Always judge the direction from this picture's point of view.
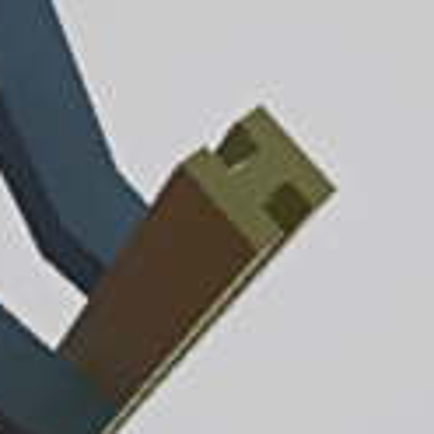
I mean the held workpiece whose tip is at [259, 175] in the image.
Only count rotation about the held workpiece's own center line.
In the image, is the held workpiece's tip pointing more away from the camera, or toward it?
Toward
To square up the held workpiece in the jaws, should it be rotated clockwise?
No
